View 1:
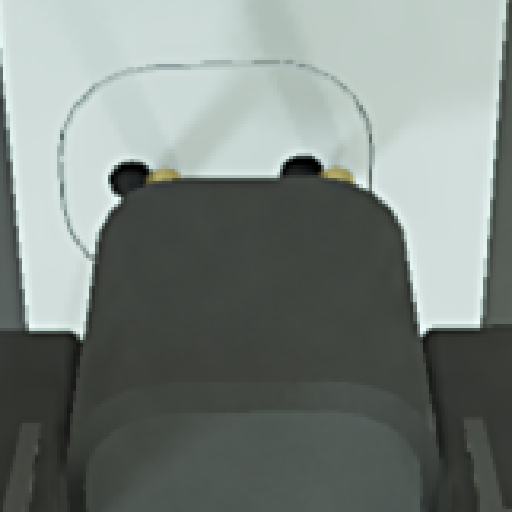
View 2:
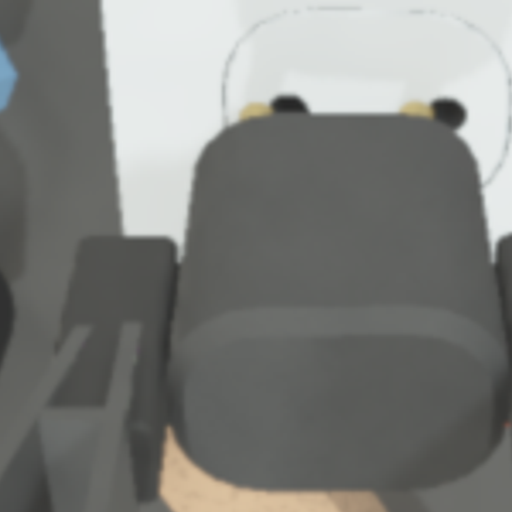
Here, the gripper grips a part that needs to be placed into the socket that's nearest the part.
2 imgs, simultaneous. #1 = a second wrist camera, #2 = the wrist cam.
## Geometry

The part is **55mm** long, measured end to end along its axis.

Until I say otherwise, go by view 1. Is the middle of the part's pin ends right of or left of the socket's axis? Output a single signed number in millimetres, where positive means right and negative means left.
4
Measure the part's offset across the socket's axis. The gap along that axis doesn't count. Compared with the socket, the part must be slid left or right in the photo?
Left
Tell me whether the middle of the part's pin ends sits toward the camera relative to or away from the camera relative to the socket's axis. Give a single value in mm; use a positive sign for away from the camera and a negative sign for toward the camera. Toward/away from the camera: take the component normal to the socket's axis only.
1
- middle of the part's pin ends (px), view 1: [250, 181]
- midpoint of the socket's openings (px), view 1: [217, 177]
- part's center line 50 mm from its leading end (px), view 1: [253, 464]
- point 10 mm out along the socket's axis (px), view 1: [221, 222]
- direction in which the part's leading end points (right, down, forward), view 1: [-0.02, -0.56, 0.83]
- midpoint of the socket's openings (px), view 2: [367, 113]
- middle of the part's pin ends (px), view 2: [336, 114]
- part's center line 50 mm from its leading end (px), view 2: [338, 382]
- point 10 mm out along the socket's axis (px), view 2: [363, 157]
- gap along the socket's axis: 1 mm
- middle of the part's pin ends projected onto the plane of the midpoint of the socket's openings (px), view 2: [336, 111]
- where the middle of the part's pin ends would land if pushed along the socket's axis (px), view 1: [250, 178]
